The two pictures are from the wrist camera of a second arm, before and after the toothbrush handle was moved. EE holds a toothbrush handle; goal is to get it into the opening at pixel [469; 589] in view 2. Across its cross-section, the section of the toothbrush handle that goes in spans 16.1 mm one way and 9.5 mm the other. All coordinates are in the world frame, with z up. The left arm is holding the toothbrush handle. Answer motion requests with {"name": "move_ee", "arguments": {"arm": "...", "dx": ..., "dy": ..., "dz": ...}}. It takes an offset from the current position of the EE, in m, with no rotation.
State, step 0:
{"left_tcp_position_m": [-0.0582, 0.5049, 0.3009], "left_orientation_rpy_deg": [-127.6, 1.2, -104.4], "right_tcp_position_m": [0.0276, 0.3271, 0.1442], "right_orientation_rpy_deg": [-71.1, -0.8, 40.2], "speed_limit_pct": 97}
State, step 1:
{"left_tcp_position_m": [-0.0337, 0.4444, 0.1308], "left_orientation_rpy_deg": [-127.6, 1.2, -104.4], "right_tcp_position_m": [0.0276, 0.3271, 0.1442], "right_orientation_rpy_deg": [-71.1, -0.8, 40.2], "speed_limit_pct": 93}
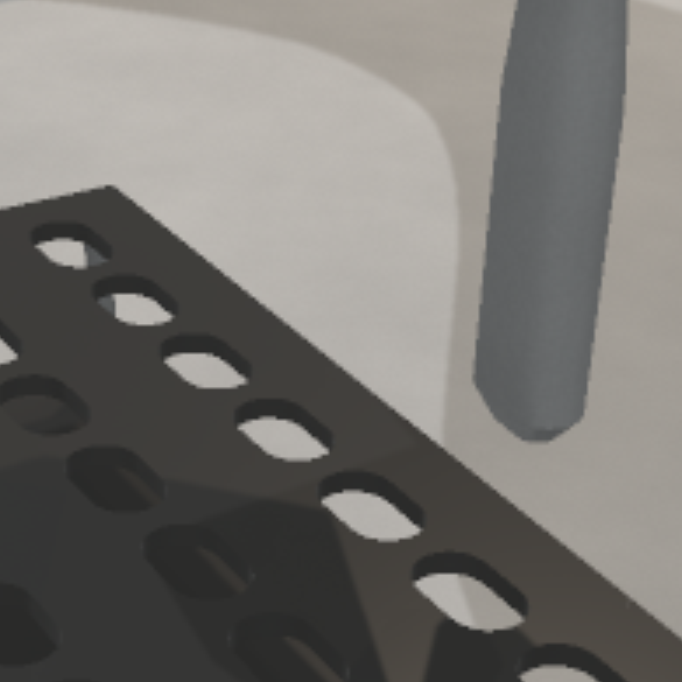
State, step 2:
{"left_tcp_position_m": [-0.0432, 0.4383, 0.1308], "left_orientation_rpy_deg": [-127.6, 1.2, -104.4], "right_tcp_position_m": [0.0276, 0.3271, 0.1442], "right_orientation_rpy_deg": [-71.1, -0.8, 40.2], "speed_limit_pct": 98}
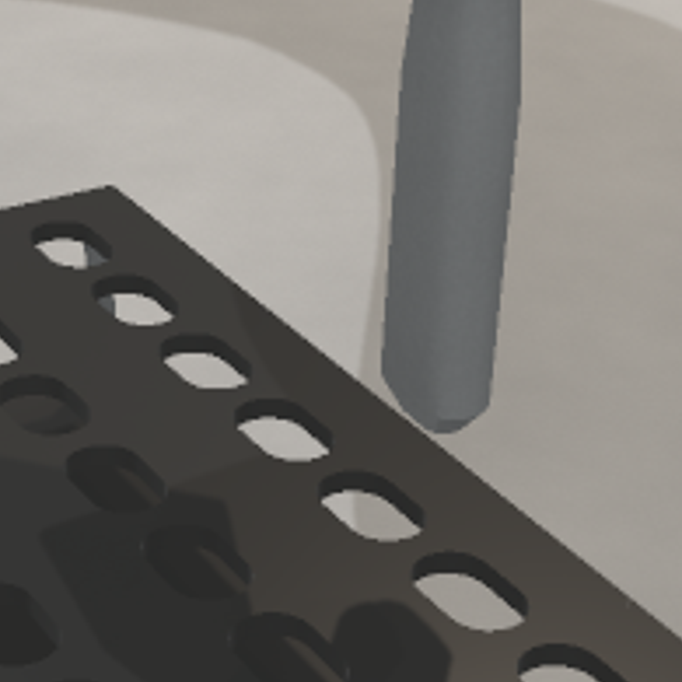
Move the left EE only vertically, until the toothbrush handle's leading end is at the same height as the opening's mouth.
{"name": "move_ee", "arguments": {"arm": "left", "dx": 0.0000, "dy": 0.0000, "dz": -0.0202}}
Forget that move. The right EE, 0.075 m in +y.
{"name": "move_ee", "arguments": {"arm": "right", "dx": 0.0000, "dy": 0.0750, "dz": 0.0000}}
